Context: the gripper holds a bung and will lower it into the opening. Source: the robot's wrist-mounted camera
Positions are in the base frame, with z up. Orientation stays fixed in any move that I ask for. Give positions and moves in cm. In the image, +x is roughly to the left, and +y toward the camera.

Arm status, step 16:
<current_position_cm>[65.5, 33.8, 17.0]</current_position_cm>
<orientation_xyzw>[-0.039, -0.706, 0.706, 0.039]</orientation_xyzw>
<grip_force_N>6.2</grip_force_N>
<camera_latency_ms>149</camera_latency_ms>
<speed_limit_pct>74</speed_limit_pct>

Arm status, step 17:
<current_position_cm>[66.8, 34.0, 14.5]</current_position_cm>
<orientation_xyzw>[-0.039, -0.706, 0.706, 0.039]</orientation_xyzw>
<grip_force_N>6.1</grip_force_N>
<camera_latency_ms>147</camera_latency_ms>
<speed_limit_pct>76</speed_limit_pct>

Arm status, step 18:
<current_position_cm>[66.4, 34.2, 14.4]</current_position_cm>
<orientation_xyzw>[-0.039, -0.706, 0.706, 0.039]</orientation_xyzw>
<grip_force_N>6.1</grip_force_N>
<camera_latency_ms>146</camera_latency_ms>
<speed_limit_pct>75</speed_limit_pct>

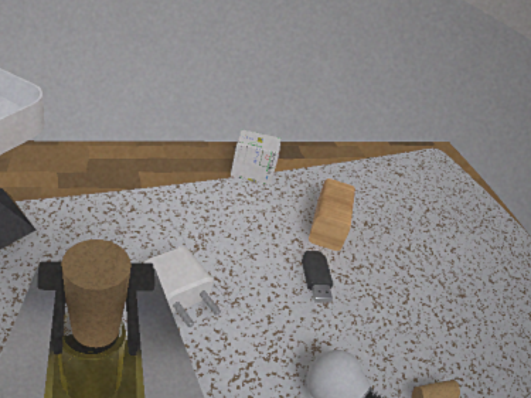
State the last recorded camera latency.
146 ms
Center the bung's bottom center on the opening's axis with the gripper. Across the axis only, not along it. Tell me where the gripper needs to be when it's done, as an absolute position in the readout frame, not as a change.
[66.5, 34.1, 14.4]
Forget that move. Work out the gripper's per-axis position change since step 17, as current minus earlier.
[-0.4, 0.2, -0.1]
